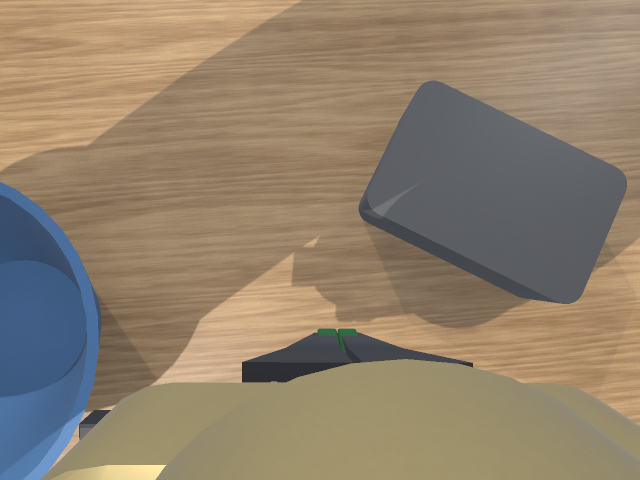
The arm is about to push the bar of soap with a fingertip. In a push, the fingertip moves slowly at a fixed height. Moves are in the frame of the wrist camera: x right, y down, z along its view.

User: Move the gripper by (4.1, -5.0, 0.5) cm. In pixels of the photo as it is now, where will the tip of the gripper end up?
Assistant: (439, 210)

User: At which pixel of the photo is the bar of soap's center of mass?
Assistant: (482, 196)

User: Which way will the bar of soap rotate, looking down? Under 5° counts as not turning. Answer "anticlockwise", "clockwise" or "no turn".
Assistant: clockwise

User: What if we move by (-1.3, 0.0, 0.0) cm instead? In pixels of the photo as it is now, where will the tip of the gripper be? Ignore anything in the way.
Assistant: (303, 339)

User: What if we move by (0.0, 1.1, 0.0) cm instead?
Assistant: (337, 368)

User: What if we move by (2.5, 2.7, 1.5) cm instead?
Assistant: (394, 394)
